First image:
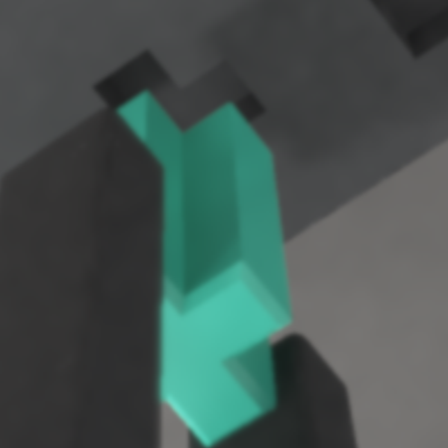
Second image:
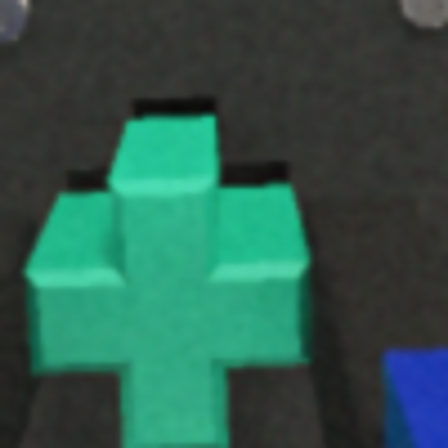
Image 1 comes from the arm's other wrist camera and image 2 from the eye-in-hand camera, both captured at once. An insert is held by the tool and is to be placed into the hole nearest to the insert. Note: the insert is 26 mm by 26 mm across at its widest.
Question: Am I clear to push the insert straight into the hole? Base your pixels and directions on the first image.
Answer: Yes. It's lined up and straight, so push it straight in.
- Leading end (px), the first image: [175, 172]
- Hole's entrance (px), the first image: [173, 133]
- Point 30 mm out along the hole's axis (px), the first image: [173, 249]
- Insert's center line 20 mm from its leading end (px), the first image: [175, 255]
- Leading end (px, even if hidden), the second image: [177, 230]
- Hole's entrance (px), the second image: [178, 208]
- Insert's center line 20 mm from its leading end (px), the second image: [173, 271]
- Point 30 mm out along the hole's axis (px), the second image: [173, 265]
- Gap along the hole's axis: 11.5 mm
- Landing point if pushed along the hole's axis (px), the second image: [178, 210]
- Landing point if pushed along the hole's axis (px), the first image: [175, 132]
